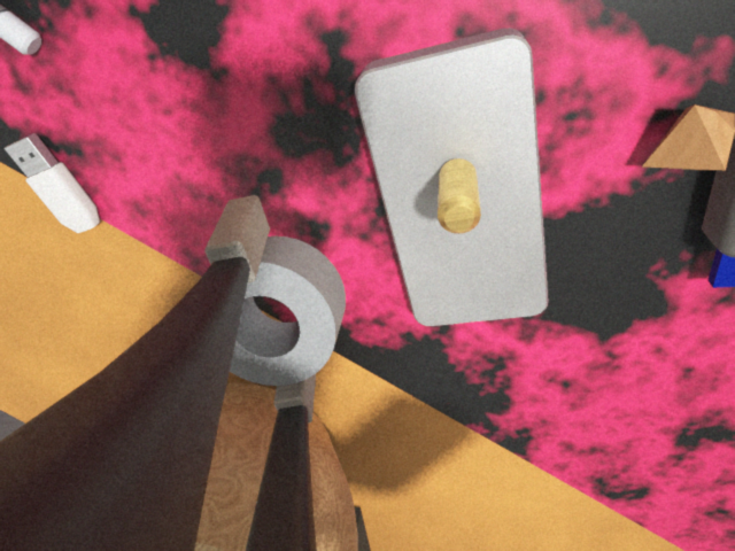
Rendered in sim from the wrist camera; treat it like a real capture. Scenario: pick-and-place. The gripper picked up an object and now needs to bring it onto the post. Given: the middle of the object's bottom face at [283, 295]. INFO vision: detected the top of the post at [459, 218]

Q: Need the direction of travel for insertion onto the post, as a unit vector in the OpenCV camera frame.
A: [0.14, -0.58, 0.80]
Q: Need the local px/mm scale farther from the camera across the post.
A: 3.5
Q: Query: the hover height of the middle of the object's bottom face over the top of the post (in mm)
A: 22.9
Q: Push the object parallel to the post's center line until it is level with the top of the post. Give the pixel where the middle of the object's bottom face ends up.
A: [305, 245]
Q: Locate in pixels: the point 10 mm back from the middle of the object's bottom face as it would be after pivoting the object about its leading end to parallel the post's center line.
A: [270, 322]
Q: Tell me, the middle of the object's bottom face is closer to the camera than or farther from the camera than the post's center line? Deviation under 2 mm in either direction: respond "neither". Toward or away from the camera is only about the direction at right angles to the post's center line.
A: Farther
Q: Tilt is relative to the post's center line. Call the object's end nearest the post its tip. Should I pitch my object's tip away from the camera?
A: No.
